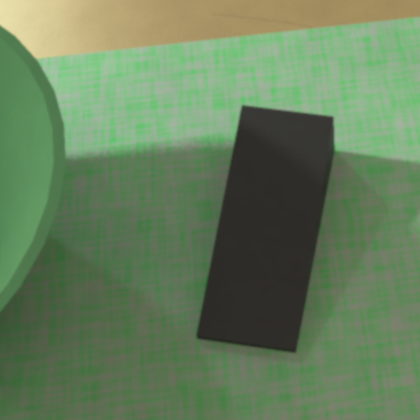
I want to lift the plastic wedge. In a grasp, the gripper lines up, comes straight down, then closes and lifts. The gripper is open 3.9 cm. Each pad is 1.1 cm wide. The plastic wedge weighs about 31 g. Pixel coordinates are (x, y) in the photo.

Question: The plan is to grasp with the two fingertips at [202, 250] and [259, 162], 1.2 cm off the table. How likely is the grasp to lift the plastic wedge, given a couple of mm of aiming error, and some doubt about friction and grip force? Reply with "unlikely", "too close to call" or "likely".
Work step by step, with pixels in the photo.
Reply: Way in: a finger hits the plastic wedge at [247, 139].
Answer: unlikely
